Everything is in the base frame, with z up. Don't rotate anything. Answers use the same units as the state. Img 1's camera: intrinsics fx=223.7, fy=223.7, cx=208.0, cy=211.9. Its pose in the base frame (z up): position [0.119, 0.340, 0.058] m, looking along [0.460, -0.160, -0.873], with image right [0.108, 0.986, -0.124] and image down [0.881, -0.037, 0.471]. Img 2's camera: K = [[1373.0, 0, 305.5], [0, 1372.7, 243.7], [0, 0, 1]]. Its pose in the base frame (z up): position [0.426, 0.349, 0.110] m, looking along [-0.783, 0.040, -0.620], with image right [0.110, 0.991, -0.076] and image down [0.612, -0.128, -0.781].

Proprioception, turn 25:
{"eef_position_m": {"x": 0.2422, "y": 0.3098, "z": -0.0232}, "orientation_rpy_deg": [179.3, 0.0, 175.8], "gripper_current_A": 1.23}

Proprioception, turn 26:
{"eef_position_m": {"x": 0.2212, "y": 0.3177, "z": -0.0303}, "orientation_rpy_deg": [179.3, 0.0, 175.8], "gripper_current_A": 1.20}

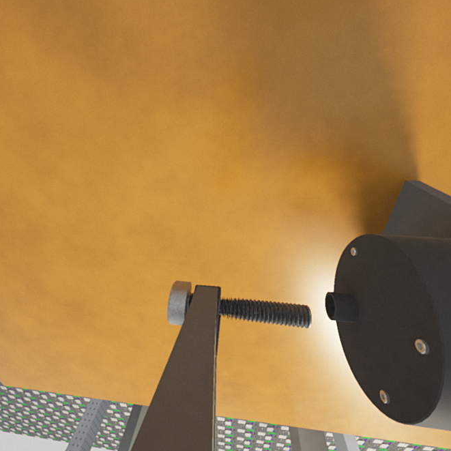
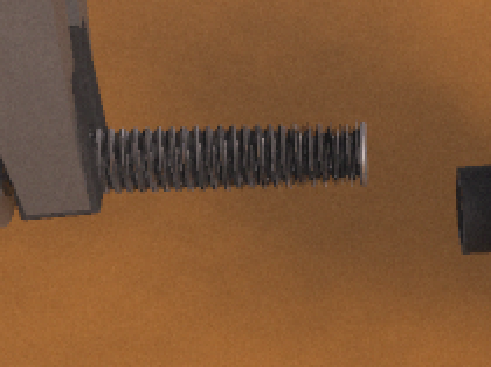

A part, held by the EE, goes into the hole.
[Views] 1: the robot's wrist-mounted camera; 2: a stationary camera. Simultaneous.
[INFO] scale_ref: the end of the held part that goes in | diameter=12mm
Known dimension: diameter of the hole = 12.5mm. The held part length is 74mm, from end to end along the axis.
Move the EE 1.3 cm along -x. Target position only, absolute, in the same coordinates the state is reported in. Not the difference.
{"x": 0.2082, "y": 0.3177, "z": -0.0303}
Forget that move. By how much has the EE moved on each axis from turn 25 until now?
{"x": -0.0210, "y": 0.0079, "z": -0.0071}
